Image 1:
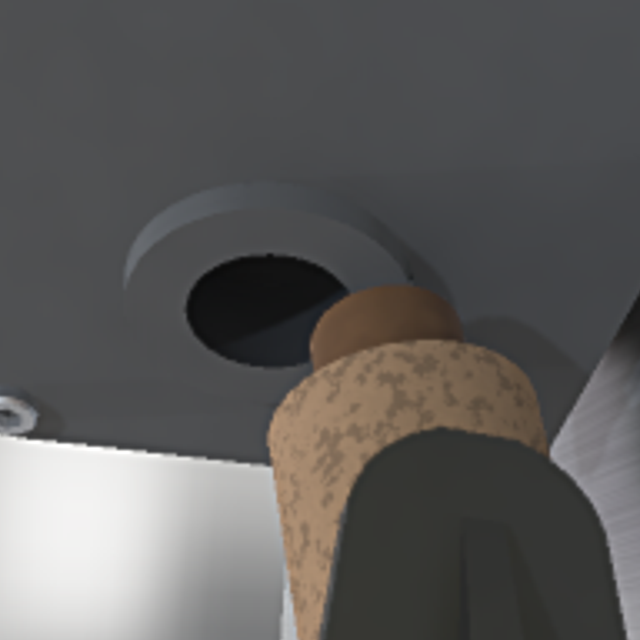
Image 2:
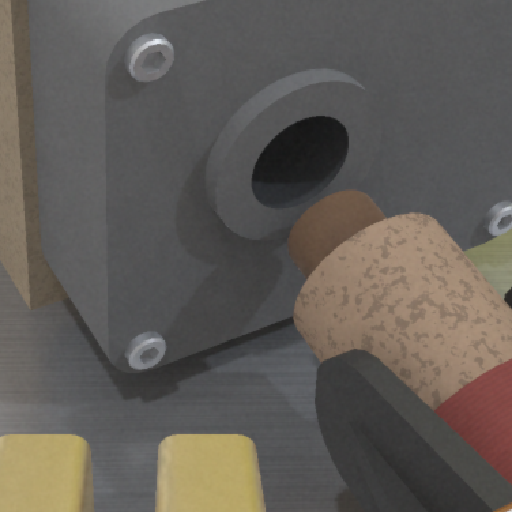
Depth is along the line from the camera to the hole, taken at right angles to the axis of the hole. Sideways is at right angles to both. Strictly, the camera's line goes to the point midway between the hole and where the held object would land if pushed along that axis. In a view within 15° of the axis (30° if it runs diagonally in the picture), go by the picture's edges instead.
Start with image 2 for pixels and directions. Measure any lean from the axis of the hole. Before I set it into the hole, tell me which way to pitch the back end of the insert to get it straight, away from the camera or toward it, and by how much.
Toward the camera by 5°
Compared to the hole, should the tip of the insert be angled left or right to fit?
Left.
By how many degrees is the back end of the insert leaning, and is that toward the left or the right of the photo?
3°, toward the left.
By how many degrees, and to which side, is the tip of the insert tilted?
3° to the right
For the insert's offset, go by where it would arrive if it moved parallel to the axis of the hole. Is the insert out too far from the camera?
Yes
